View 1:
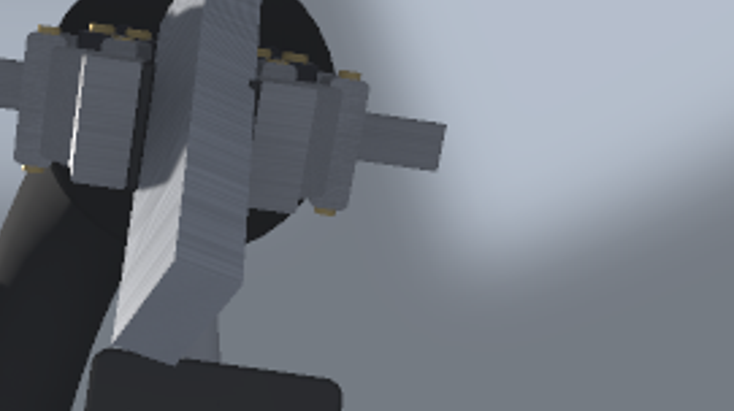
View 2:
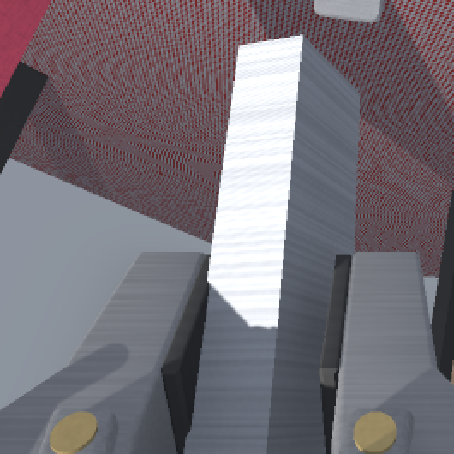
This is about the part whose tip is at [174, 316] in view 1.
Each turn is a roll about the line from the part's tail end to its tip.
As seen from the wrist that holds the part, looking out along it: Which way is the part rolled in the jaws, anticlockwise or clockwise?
Anticlockwise
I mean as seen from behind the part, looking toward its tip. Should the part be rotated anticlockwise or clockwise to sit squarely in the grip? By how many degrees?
18.2 degrees clockwise
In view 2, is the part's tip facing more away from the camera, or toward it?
Away
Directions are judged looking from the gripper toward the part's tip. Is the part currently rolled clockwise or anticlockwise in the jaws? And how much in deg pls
18.2 degrees anticlockwise
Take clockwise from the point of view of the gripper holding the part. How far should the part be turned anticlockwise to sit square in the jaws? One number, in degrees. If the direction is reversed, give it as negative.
-18.2
